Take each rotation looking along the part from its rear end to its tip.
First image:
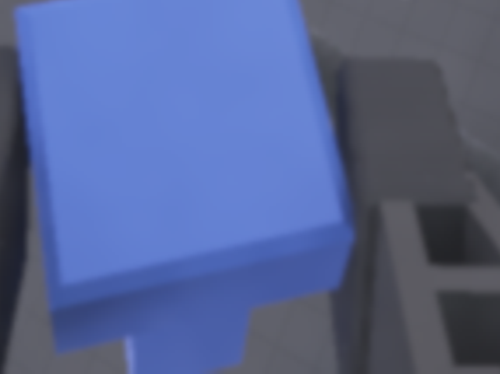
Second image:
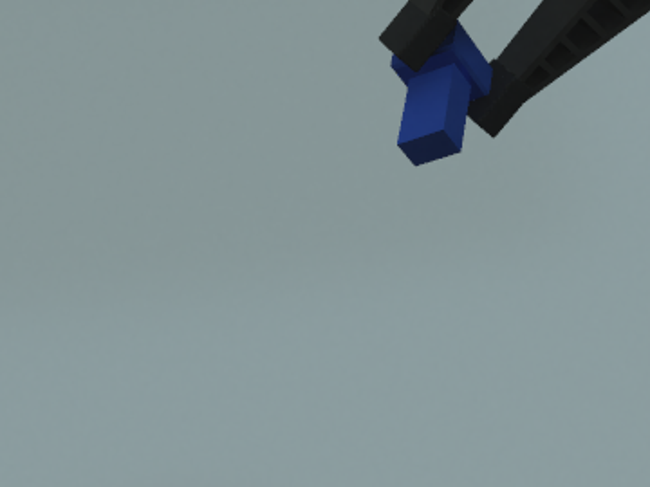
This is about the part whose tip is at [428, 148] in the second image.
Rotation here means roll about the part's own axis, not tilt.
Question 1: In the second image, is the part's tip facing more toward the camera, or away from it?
toward

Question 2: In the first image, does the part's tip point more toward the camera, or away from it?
away

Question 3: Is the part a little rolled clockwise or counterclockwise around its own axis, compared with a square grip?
counterclockwise

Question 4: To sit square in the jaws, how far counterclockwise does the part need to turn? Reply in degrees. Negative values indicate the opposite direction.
-13.4
